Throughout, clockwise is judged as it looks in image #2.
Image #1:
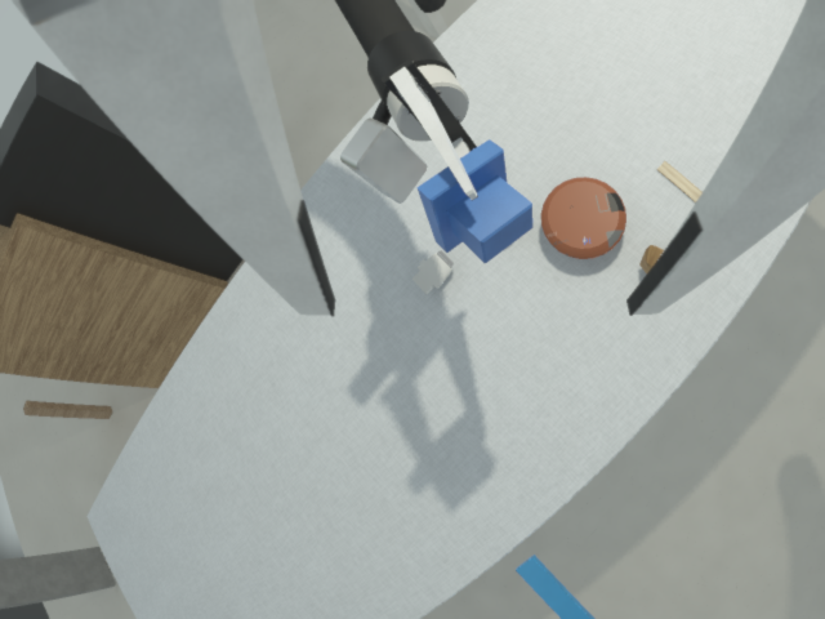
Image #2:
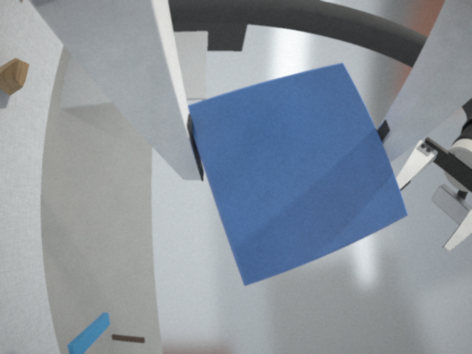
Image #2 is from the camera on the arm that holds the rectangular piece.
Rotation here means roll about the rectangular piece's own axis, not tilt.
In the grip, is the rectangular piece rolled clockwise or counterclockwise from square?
counterclockwise
